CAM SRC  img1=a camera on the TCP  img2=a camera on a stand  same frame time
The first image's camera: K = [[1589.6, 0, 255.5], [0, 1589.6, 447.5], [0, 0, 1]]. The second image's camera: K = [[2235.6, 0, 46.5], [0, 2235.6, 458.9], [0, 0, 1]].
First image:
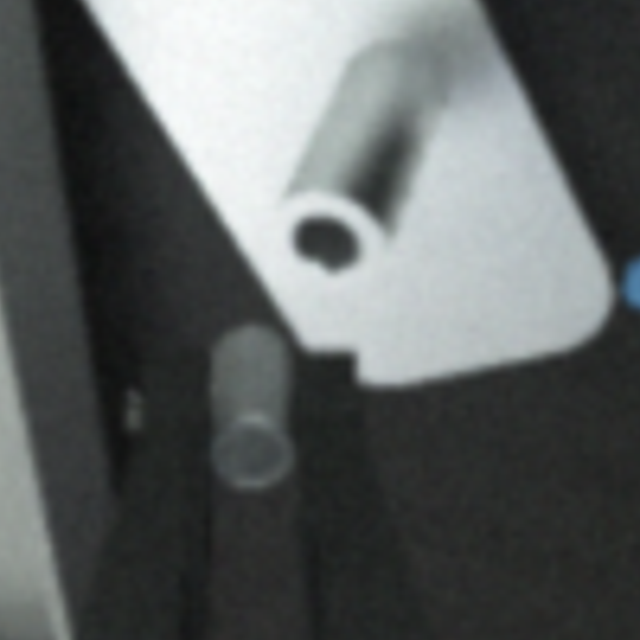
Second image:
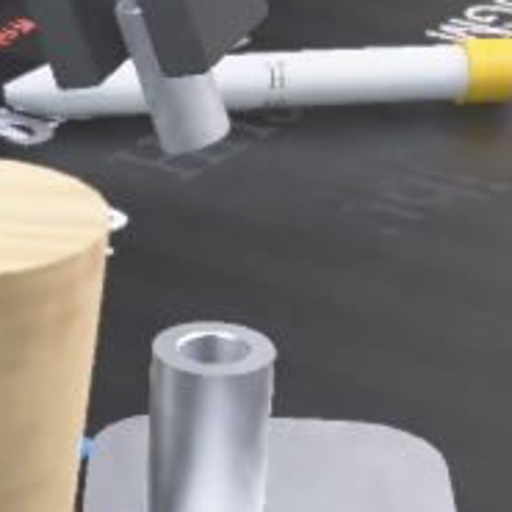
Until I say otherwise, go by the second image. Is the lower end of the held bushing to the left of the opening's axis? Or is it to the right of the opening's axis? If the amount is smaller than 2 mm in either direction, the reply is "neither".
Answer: Left
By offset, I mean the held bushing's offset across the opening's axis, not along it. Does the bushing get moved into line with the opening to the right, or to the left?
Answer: right
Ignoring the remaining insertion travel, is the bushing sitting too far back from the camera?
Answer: No.
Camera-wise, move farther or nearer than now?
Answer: Farther
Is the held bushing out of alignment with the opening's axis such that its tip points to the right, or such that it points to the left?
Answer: Right
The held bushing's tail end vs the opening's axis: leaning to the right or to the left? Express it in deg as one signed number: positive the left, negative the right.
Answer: 20.8
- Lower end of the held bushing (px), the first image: x=251, y=360
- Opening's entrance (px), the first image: x=326, y=244
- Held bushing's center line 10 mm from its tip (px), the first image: x=252, y=417
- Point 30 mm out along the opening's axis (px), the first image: x=244, y=426
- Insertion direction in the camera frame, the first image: [0.30, -0.69, 0.66]
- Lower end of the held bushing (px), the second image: x=196, y=136
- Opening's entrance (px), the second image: x=213, y=348
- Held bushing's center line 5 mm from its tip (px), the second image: x=181, y=93
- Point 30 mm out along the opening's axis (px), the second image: x=229, y=95
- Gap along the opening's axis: 0.027 m
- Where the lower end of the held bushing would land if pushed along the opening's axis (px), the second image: x=183, y=369
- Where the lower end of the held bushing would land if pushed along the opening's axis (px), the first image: x=327, y=195
